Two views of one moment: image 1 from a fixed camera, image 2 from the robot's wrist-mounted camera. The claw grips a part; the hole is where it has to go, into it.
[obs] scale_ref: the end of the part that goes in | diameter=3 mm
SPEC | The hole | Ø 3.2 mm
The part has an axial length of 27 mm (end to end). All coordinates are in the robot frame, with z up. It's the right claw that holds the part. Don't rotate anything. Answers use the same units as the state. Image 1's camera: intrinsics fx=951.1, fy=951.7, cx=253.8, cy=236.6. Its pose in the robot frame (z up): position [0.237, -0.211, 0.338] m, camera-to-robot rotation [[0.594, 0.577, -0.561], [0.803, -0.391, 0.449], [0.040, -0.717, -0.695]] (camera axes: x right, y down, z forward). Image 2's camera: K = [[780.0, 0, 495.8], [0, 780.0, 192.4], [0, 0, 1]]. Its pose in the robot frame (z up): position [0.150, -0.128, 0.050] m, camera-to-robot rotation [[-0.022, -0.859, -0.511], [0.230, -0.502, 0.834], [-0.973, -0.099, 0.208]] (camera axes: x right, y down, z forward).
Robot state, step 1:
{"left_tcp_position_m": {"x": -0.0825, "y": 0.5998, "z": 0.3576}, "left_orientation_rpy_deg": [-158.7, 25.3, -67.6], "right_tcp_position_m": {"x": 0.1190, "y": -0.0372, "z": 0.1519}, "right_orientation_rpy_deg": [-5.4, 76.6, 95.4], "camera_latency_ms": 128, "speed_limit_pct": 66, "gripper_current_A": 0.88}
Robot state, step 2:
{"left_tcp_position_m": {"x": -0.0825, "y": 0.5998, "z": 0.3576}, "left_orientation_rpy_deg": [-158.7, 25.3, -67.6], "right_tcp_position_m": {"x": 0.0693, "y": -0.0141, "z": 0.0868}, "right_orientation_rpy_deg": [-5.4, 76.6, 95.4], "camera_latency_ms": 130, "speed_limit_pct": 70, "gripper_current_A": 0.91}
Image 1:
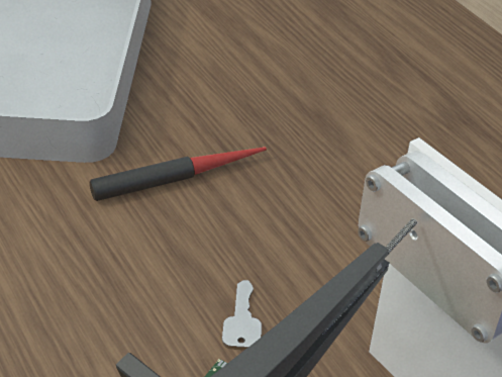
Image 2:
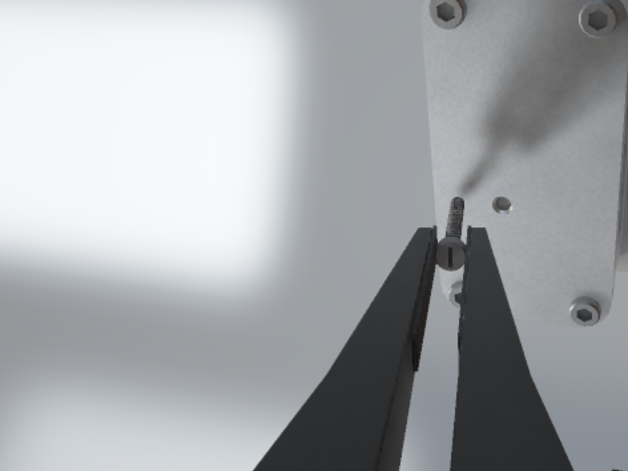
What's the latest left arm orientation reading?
[-158.7, 25.3, -67.6]
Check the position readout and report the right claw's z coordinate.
0.0868
